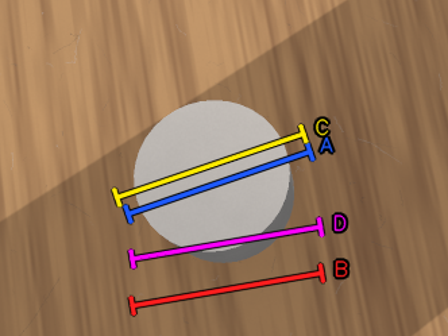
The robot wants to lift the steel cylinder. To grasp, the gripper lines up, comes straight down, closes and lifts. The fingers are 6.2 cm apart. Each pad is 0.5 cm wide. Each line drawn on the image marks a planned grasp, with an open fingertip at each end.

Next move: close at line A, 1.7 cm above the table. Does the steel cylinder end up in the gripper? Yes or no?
Yes
